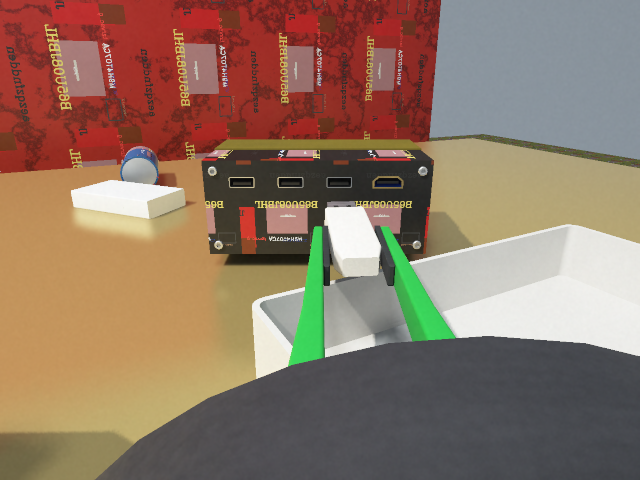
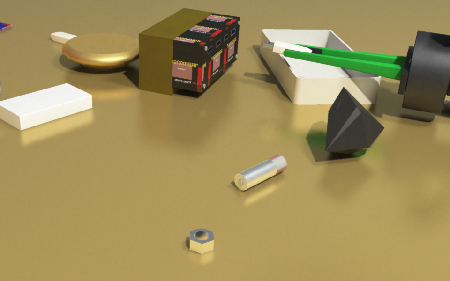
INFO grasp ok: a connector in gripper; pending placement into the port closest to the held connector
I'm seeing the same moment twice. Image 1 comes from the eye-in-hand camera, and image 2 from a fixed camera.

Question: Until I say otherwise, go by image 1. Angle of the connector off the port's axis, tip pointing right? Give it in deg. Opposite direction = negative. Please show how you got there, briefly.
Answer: Tip at (340, 206)
50 mm back along its center line: (359, 262)
If it were straight, that would be at (347, 249)
The difference has a component of 12.7 px right
At about 3.04 px/mm, that's 12.7 / 3.04 = 4.2 mm
Its rear end leans asin(4.2 / 50) = 5° that way, so its tip points left
Answer: -5
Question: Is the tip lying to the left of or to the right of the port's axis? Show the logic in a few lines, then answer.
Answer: Tip at (340, 206), port at (339, 182)
Gap along the axis ≈ 44.0 mm
Pushed straight in, it lands at (336, 182)
Its miss has a component of 2.4 px left
Scale that way ≈ 1.91 px/mm
Offset = 2.4 / 1.91 = 1.3 mm
Answer: left
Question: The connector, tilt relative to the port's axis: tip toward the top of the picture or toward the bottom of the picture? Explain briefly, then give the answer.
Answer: Tip at (340, 206)
50 mm back along its center line: (359, 262)
If it were straight, that would be at (347, 249)
The difference has a component of 13.7 px toward the bottom of the picture
At about 2.8 px/mm, that's 13.7 / 2.8 = 4.9 mm
Its rear end leans asin(4.9 / 50) = 6° that way, so its tip points toward the top of the picture
Answer: up
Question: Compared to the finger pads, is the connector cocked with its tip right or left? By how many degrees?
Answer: 5° left
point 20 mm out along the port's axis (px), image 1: (340, 192)
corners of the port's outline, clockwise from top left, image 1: (327, 177), (351, 177), (350, 187), (327, 187)
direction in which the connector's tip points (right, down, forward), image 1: [-0.08, -0.44, 0.89]
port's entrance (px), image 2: (226, 37)
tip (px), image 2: (263, 43)
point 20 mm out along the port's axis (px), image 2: (243, 40)
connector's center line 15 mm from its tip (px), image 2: (276, 46)
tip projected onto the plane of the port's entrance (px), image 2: (225, 37)
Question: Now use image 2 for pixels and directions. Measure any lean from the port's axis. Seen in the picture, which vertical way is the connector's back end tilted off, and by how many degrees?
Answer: Down, 4°
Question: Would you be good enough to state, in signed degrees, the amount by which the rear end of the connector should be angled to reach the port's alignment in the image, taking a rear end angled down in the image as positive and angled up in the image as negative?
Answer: -4°
